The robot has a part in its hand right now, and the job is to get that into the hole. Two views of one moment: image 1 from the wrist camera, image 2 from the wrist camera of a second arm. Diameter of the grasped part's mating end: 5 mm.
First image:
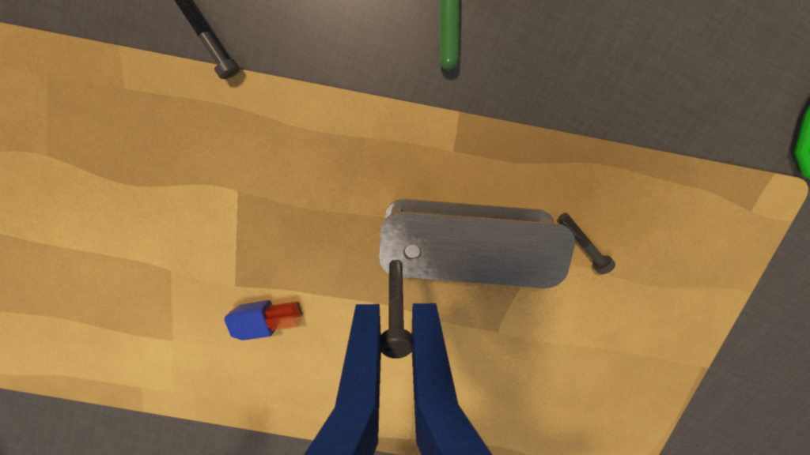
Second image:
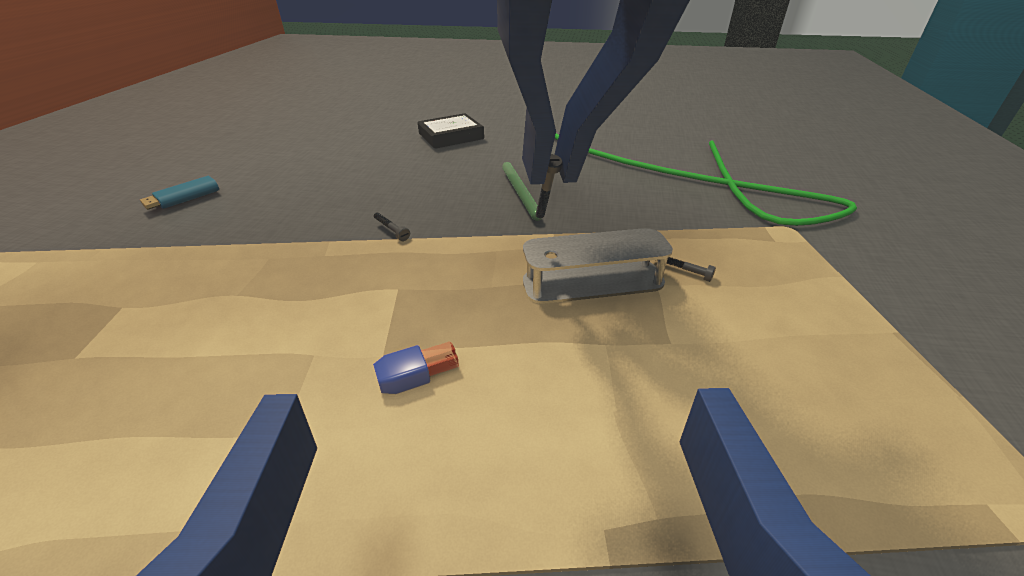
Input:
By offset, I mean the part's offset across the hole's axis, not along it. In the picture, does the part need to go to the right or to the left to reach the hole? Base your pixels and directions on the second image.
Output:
It needs to go to the right.

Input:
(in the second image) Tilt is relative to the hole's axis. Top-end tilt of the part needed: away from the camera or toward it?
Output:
The top end needs tilting 16° away from the camera.

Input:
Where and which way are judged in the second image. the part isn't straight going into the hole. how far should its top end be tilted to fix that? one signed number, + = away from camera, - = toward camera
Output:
+16°

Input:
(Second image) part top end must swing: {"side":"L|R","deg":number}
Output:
{"side":"L","deg":8}

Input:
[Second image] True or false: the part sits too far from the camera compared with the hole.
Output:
True

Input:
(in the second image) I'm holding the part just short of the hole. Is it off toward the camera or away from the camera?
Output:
It's off away from the camera.

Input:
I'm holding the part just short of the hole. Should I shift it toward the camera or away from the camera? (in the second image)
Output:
I should shift it toward the camera.
